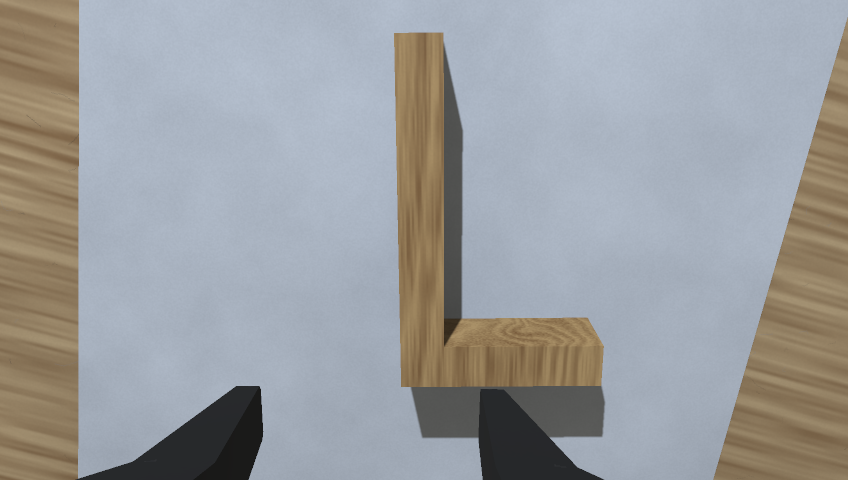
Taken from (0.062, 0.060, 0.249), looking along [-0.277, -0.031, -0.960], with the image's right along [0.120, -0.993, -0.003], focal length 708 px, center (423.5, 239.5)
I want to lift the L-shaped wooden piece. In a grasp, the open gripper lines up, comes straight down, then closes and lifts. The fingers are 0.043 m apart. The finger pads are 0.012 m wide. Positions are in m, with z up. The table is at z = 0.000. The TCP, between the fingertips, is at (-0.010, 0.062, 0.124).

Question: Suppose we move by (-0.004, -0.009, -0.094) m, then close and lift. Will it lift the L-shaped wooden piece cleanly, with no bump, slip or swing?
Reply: No
